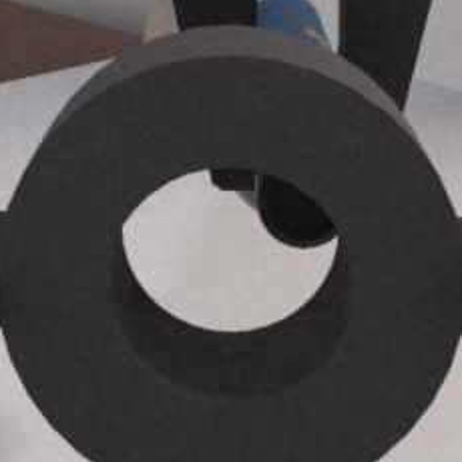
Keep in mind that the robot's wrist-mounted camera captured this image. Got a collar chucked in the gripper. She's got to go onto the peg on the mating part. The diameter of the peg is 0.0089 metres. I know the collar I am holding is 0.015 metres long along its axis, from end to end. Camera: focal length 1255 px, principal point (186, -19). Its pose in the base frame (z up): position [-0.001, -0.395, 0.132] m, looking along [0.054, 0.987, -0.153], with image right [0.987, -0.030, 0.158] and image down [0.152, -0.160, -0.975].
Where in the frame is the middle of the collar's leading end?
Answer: (230, 228)
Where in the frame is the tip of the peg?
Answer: (304, 207)
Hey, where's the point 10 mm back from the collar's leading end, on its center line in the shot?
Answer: (229, 266)
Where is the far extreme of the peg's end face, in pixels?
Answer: (307, 241)
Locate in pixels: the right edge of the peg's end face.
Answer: (340, 204)
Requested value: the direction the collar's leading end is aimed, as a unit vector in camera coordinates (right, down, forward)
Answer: [0.04, -0.13, 0.99]
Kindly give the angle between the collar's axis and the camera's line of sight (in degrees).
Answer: 19
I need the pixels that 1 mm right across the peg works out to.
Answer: 10.6
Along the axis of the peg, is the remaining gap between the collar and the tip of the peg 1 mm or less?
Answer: yes
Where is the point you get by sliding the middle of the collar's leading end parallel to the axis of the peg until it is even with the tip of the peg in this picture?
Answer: (230, 227)
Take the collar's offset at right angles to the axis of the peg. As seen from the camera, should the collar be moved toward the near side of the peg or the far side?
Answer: near
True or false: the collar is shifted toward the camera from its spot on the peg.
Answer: False
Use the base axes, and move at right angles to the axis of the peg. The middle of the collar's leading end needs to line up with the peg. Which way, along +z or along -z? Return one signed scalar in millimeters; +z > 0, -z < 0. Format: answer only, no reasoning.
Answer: +3.1
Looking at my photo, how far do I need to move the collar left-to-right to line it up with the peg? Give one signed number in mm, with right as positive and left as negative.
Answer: +7.2 mm
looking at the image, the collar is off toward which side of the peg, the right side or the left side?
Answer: the left side
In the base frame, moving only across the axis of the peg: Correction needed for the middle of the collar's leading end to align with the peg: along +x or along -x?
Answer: +x
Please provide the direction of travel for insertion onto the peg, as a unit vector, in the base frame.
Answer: [0.07, 1.00, -0.02]
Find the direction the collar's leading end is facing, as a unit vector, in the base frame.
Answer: [0.07, 1.00, -0.02]
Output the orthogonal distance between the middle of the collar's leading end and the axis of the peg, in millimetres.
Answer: 7.3
